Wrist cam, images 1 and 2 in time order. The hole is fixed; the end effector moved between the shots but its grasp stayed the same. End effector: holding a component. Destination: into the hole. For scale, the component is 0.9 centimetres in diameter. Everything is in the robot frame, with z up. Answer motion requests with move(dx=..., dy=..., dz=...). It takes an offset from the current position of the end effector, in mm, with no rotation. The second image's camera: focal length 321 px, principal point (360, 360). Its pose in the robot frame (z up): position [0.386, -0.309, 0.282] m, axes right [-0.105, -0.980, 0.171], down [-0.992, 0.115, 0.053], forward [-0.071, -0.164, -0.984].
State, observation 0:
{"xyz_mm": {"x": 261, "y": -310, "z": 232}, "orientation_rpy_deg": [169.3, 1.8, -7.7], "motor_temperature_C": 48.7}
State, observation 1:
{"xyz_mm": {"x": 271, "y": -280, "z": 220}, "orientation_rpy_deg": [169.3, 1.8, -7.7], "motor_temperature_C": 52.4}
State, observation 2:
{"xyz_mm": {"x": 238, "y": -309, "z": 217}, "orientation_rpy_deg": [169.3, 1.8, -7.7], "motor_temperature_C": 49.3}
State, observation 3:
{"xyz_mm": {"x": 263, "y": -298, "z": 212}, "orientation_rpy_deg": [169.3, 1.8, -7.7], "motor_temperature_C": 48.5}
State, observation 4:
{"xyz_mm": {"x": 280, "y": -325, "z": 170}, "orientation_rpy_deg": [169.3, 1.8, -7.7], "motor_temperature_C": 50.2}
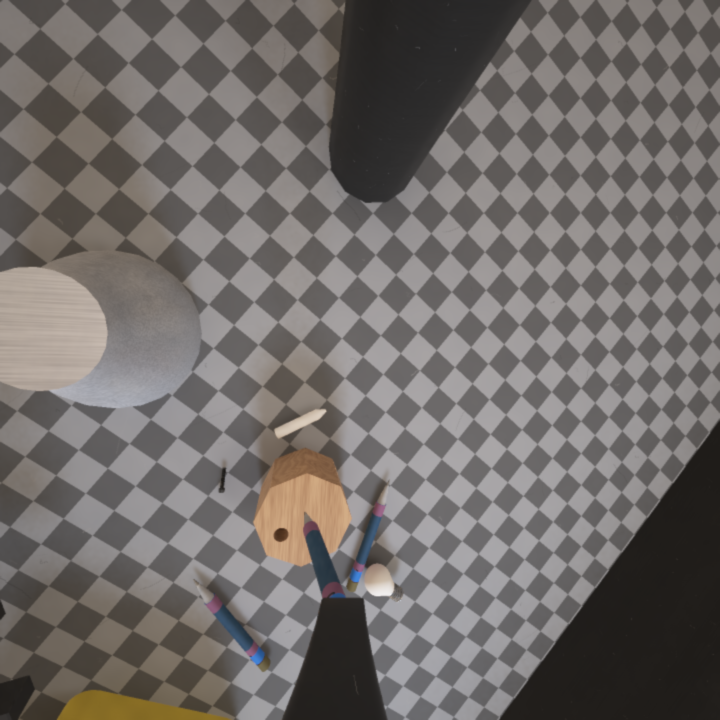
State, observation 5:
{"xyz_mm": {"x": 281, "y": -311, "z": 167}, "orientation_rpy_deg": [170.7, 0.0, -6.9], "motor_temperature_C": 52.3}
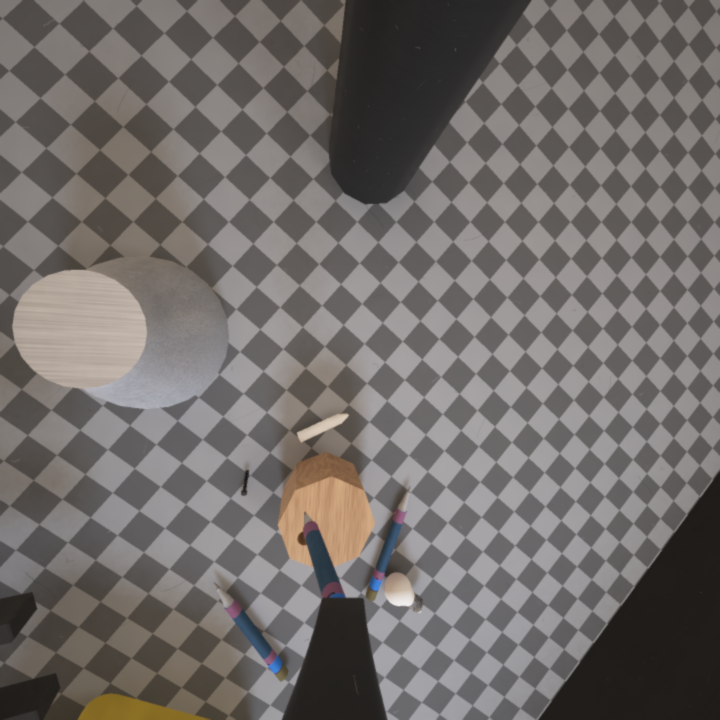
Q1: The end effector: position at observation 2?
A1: {"x": 238, "y": -309, "z": 217}
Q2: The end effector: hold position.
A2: move(dx=0, dy=0, dz=0)
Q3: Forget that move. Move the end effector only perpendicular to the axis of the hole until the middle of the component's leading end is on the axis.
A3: move(dx=-22, dy=3, dz=0)
